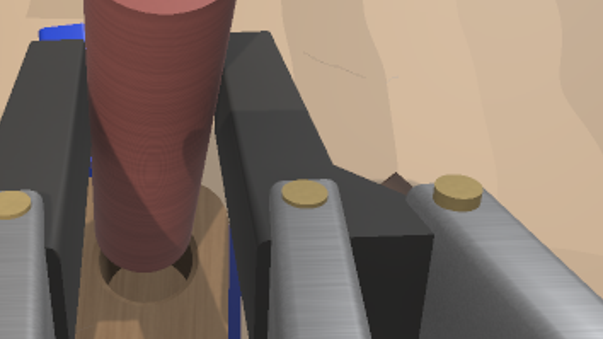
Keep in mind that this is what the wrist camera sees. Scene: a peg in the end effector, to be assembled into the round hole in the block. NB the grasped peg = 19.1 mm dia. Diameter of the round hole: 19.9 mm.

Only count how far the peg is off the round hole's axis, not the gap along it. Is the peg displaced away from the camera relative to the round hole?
No
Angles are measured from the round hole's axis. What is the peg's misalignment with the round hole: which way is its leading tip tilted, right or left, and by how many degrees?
Left, 3 degrees
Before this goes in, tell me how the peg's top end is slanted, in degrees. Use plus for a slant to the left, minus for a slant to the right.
-3°
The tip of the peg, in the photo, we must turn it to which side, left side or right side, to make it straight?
right
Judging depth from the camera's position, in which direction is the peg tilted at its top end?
Toward the camera's position
